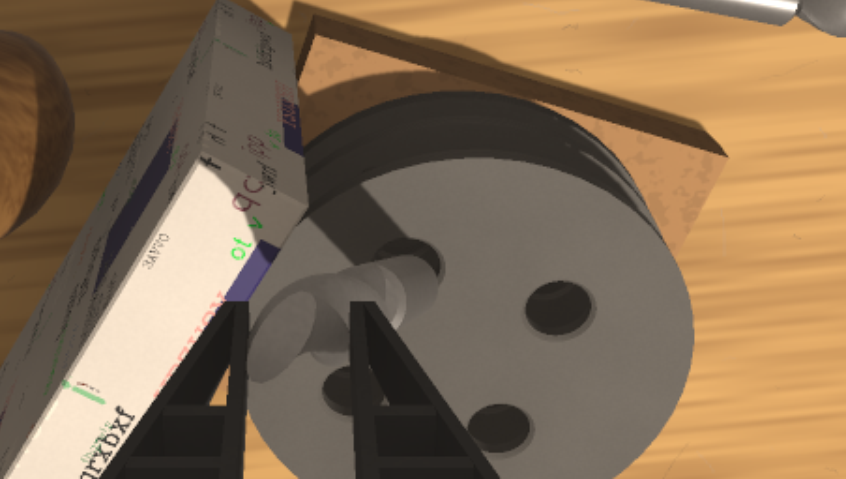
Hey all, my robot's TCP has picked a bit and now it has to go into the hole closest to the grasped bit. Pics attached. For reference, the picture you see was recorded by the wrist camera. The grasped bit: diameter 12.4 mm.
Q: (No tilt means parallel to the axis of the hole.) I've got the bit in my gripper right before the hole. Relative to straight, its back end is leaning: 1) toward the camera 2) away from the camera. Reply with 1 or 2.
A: 1
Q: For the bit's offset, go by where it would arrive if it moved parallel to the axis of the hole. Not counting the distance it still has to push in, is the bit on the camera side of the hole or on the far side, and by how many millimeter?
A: On the far side, 1.3 mm.
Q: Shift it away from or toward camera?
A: Toward
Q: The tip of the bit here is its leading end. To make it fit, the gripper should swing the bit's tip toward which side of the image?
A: Left
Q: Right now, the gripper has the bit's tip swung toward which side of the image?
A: Right
